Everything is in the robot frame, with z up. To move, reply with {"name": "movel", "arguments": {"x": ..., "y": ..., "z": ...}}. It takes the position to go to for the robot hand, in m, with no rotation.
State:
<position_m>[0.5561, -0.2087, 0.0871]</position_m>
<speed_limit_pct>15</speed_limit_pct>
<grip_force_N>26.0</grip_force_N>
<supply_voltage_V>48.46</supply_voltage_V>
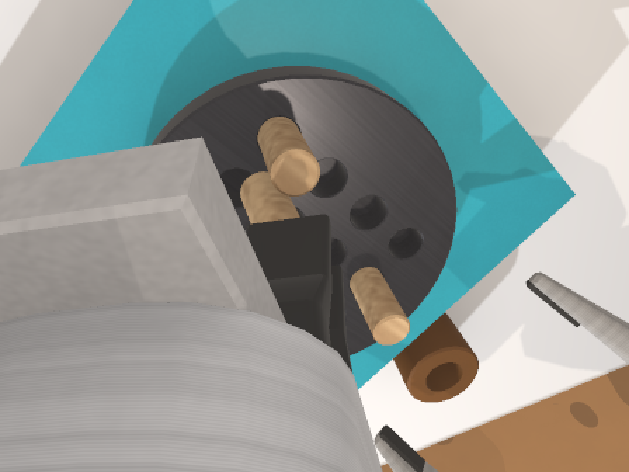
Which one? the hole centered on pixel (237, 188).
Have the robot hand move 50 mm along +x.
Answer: {"name": "movel", "arguments": {"x": 0.6061, "y": -0.2087, "z": 0.0871}}
